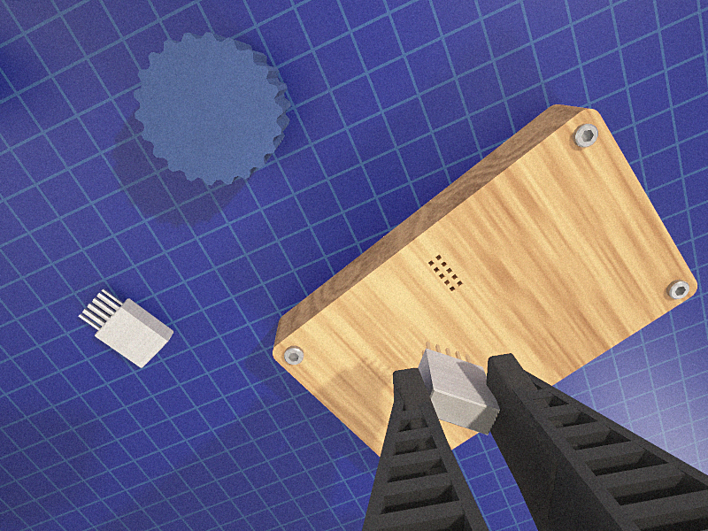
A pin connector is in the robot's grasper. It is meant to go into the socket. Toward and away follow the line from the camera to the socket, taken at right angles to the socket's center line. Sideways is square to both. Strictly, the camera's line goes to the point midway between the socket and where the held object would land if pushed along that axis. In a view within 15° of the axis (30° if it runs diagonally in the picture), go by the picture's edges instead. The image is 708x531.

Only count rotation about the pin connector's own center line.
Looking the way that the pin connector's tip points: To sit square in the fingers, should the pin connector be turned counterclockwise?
yes
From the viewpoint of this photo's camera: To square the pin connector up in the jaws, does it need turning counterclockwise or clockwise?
counterclockwise
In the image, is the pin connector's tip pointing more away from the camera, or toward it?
away
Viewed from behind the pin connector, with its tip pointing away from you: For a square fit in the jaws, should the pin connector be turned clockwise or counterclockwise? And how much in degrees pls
counterclockwise, 24°
